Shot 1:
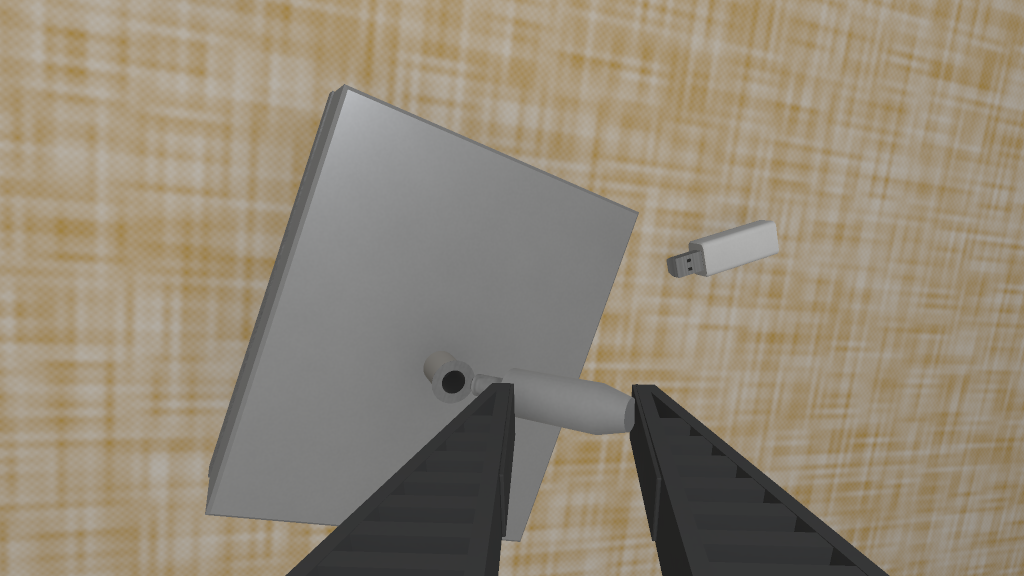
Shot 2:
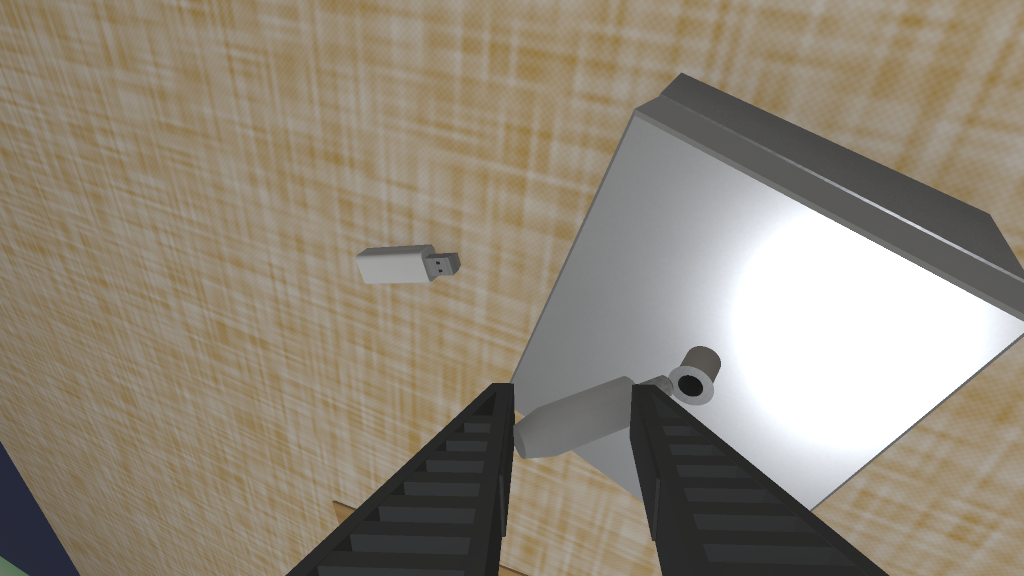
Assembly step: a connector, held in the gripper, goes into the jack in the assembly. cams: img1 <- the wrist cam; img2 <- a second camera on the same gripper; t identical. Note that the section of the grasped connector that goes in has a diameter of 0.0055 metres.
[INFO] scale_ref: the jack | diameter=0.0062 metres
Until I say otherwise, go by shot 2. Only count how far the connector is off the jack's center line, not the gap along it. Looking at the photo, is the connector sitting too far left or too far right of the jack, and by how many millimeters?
Too far left, 4.7 mm
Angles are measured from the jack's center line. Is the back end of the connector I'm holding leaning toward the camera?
No.
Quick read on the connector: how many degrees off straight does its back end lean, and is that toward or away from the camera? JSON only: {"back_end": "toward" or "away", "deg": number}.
{"back_end": "away", "deg": 13}
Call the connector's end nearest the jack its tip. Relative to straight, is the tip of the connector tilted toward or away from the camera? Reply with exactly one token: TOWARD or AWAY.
TOWARD
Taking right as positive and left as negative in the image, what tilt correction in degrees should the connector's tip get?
-32°
